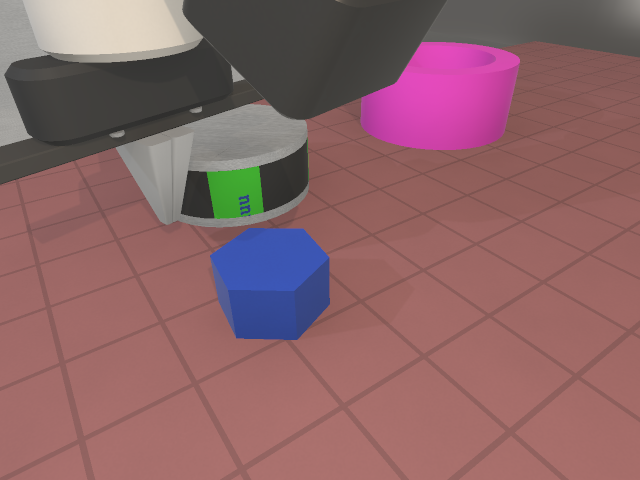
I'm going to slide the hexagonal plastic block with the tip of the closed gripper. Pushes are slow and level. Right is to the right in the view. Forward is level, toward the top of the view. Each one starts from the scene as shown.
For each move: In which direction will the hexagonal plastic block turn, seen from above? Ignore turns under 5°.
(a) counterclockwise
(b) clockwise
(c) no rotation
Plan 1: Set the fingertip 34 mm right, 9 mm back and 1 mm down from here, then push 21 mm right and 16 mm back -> b
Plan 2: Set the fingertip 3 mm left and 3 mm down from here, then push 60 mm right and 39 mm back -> b
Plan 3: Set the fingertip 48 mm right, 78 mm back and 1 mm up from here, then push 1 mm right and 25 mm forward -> c
